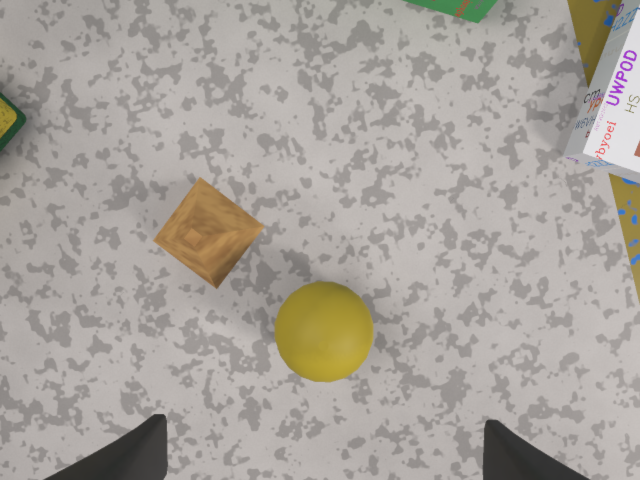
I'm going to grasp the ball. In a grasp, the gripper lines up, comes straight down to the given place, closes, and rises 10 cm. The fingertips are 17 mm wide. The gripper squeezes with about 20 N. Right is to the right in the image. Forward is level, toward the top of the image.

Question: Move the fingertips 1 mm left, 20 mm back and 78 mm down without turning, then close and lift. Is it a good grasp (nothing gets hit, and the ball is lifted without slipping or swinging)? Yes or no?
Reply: No

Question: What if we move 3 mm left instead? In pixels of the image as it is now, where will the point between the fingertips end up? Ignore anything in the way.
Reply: (314, 446)

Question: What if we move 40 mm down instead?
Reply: (325, 387)

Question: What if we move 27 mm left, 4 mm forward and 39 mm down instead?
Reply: (247, 377)

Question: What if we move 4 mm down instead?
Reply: (324, 439)

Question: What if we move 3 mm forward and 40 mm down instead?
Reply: (325, 378)

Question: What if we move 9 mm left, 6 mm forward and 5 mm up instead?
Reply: (287, 435)

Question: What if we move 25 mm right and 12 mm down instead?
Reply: (410, 425)

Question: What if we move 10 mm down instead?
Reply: (324, 428)
